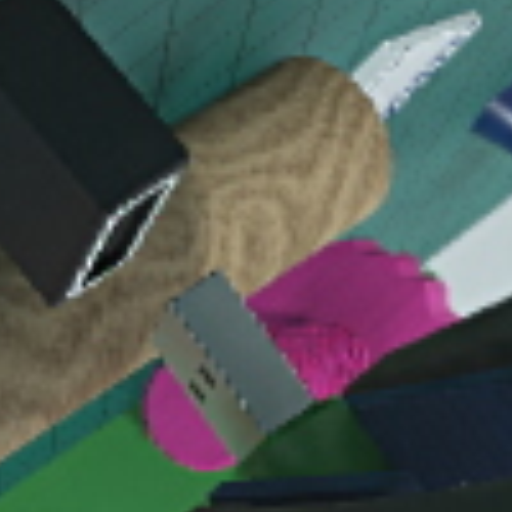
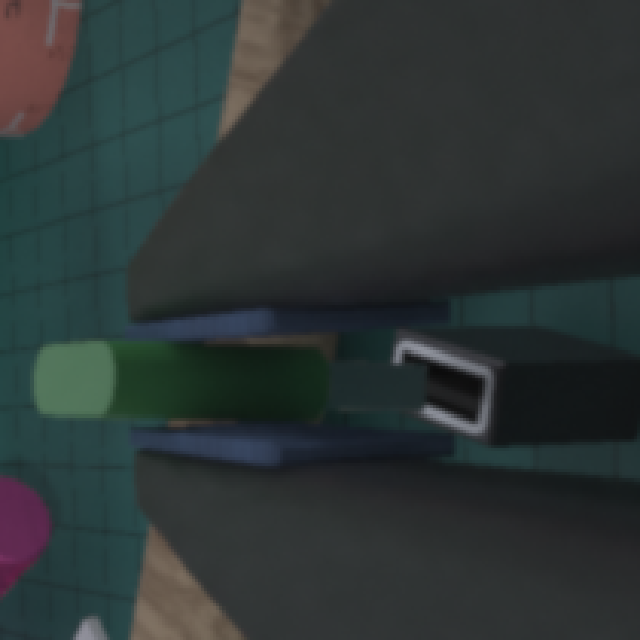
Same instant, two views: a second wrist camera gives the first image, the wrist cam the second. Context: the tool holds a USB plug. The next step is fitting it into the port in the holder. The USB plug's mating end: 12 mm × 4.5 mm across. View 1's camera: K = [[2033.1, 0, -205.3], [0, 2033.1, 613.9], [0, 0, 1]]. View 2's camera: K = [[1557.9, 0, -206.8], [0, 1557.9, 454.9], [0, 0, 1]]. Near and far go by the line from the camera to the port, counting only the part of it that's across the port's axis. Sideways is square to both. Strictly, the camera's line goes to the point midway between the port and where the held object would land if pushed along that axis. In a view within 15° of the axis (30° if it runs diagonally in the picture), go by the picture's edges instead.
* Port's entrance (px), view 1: (121, 238)
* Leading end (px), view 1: (182, 304)
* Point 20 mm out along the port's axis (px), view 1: (292, 444)
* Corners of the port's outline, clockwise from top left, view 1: (118, 215), (169, 180), (123, 259), (75, 291)
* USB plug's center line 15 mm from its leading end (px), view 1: (302, 470)
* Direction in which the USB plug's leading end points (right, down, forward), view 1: [-0.56, -0.82, 0.11]
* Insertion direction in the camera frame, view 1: [-0.60, -0.78, 0.17]
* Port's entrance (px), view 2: (439, 385)
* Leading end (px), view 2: (388, 388)
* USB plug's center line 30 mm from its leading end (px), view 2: (105, 380)
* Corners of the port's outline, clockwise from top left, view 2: (402, 348), (487, 376), (479, 426), (395, 394)
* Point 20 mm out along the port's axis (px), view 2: (266, 391)
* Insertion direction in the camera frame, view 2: [0.95, -0.04, 0.30]
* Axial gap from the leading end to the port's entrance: 7.0 mm
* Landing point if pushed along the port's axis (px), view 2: (447, 386)
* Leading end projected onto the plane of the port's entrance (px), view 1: (122, 232)
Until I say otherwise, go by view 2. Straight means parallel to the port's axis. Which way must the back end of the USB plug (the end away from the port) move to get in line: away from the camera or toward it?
Toward it
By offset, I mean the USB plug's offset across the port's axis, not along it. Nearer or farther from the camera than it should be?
nearer
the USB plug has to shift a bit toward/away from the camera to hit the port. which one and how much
away, 1.2 mm
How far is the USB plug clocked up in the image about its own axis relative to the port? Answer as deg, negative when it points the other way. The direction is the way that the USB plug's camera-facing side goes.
15
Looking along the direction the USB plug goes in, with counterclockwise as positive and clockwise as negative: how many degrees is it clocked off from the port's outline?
15°
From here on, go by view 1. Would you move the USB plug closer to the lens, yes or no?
No
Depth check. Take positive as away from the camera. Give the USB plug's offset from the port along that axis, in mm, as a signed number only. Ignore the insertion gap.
-1.1
